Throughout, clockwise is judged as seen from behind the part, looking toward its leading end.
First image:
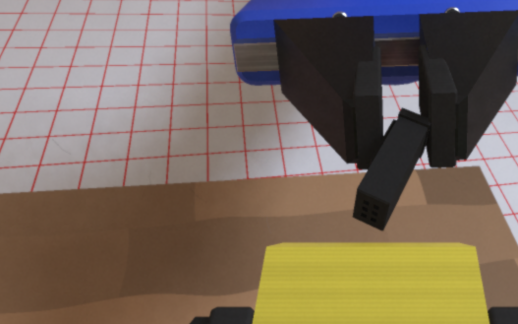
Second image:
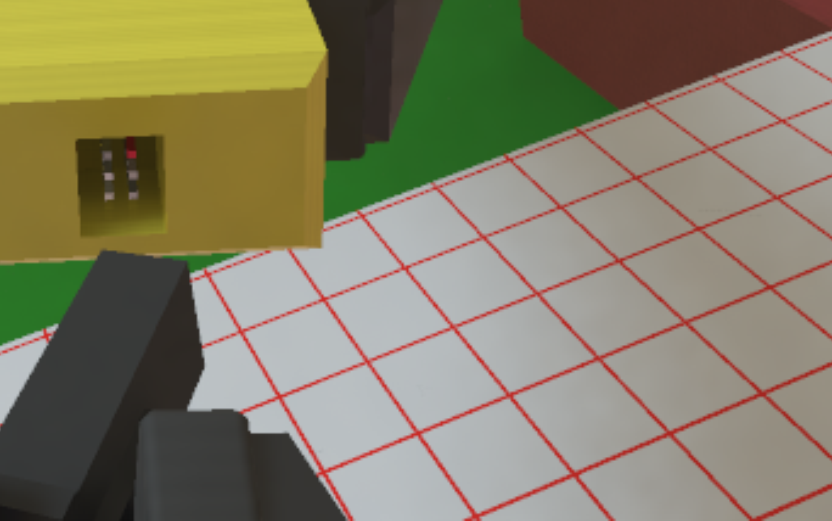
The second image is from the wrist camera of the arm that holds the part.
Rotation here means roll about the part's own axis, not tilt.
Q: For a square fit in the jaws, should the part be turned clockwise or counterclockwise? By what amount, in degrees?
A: clockwise, 10 degrees
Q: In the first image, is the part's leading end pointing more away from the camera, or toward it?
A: toward
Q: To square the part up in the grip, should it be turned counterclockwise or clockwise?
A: clockwise
